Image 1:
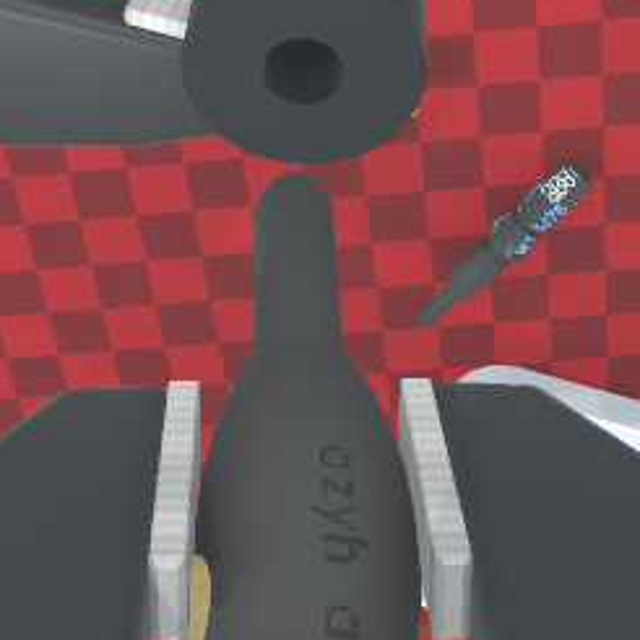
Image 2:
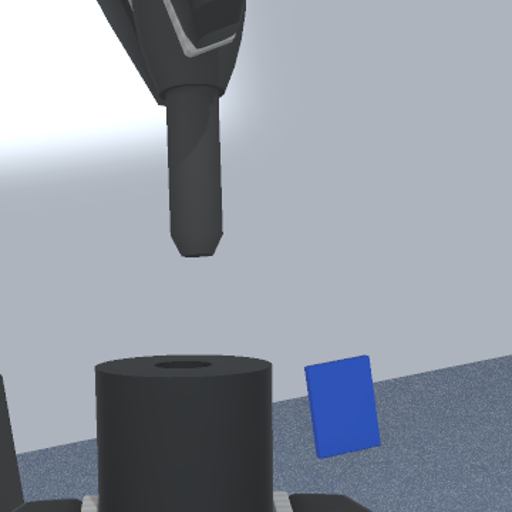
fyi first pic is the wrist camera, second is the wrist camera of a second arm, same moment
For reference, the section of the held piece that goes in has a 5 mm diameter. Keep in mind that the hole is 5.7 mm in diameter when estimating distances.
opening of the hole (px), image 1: (303, 71)
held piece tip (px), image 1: (293, 189)
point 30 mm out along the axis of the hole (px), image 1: (273, 416)
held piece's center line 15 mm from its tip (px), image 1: (299, 369)
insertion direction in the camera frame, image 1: [0.08, -0.61, 0.79]
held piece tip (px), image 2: (197, 255)
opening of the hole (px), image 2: (183, 364)
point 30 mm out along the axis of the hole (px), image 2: (177, 44)
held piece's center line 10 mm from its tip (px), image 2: (193, 150)
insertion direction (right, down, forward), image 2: [0.02, 0.99, 0.10]
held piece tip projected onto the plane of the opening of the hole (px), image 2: (199, 364)
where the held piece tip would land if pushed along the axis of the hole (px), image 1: (301, 89)
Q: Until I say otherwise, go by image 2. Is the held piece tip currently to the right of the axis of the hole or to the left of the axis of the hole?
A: right
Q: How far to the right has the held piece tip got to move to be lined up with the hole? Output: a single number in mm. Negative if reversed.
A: -1.5
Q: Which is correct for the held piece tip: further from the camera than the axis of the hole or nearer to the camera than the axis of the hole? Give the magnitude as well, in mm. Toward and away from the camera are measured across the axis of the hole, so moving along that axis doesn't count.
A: 0.2 mm further
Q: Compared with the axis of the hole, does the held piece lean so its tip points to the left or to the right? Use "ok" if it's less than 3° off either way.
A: ok
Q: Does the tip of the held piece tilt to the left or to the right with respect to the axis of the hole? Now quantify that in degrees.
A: 1° right
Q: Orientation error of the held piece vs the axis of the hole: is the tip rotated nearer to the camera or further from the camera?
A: nearer
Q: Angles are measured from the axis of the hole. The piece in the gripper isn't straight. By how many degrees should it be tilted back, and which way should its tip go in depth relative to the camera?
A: 5°, tip away from the camera
